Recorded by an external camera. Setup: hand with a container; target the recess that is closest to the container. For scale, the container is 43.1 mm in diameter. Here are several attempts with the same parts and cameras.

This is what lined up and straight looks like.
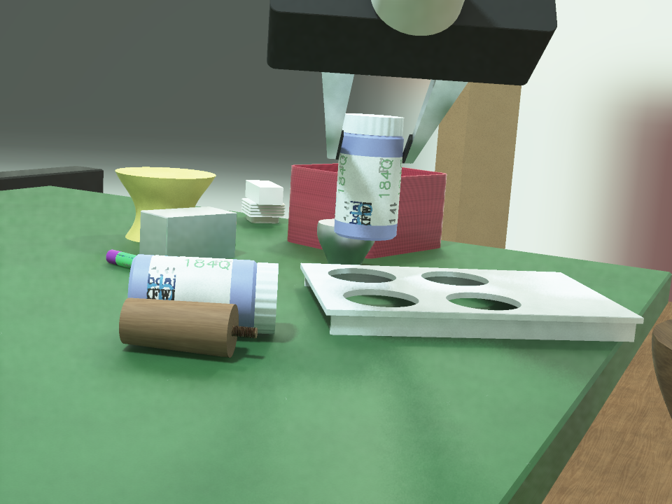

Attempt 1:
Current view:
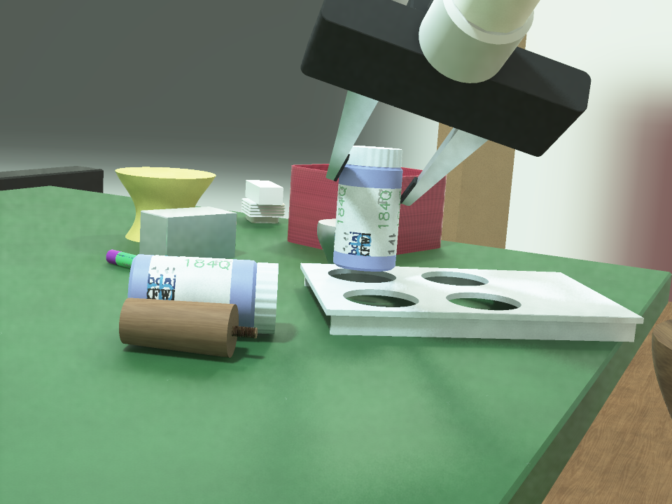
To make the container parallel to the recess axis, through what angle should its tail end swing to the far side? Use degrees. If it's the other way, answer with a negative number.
-2
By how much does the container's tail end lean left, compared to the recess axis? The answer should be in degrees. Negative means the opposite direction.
0
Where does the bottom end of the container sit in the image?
[363, 266]
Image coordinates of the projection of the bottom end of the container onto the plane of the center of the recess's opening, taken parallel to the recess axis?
[363, 276]
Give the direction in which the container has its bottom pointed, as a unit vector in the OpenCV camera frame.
[-0.07, 0.99, 0.14]
